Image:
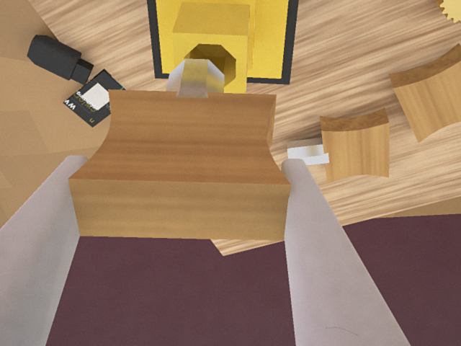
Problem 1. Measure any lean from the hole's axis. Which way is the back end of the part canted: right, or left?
It's canted right.
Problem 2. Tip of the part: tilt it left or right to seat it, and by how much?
Right by 2°
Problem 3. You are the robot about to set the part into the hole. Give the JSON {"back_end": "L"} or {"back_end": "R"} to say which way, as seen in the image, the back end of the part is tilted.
{"back_end": "R"}
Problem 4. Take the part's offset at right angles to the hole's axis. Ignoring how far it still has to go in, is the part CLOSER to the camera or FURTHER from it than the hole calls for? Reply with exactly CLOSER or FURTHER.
CLOSER
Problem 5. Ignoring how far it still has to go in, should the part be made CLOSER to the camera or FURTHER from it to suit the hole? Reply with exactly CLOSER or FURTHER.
FURTHER
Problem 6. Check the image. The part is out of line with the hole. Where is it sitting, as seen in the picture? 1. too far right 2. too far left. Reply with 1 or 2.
2
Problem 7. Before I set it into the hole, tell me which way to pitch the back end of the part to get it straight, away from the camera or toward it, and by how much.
Away from the camera by 7°
